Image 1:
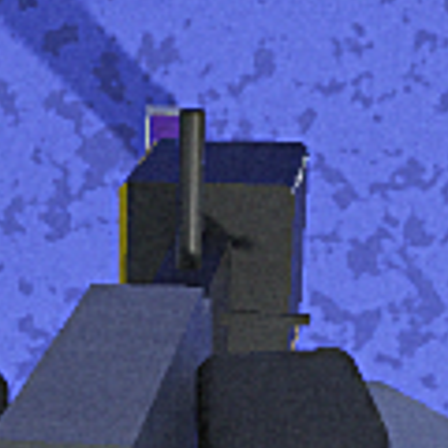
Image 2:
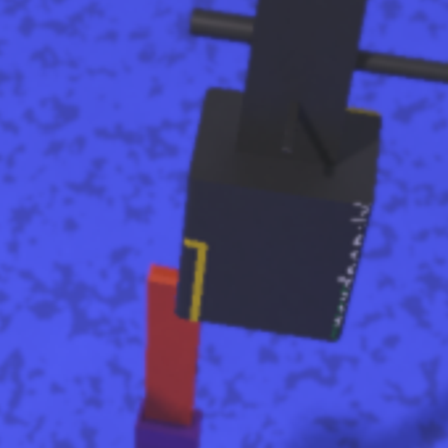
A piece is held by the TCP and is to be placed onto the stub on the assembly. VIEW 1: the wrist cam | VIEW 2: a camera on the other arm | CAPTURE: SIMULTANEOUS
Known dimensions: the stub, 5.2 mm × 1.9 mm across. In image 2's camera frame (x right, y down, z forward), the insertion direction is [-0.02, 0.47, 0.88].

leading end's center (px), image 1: (226, 240)
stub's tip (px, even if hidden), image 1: (212, 339)
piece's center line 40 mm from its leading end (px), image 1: (157, 397)
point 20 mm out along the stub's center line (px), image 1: (232, 422)
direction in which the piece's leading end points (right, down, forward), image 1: [0.20, -0.42, 0.89]
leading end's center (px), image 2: (263, 285)
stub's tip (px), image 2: (176, 274)
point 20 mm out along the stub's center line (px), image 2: (183, 132)
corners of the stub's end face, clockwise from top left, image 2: (155, 265), (199, 274), (197, 282), (153, 274)
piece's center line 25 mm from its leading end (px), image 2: (301, 61)
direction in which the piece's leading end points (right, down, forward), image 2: [-0.06, 0.61, 0.79]
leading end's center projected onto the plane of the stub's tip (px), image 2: (262, 293)
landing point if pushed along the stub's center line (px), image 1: (225, 236)

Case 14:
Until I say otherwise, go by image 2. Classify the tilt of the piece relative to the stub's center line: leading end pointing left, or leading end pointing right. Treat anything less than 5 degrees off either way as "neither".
neither

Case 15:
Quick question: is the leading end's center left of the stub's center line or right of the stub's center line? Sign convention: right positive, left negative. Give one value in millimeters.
8.0

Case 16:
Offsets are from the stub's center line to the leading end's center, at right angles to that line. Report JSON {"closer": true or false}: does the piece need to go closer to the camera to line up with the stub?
{"closer": false}

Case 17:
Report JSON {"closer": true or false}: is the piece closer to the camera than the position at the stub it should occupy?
{"closer": true}

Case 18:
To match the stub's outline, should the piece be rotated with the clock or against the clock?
with

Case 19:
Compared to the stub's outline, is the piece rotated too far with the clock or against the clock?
against

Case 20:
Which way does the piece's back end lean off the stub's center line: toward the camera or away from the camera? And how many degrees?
away, 10 degrees

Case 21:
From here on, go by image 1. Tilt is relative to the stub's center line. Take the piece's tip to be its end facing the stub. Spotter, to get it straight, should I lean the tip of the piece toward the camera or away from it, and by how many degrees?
Toward the camera, 4°
